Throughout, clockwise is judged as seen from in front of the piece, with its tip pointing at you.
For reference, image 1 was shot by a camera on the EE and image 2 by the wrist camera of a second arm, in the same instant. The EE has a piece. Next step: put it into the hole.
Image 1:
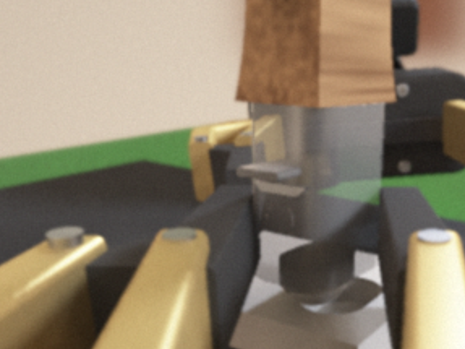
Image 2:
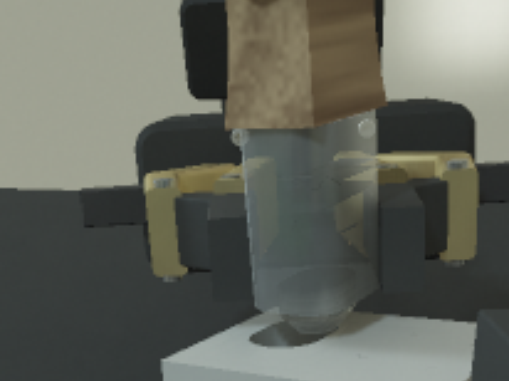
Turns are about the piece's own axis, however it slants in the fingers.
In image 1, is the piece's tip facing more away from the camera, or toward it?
away
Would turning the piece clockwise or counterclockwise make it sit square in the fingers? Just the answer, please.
clockwise
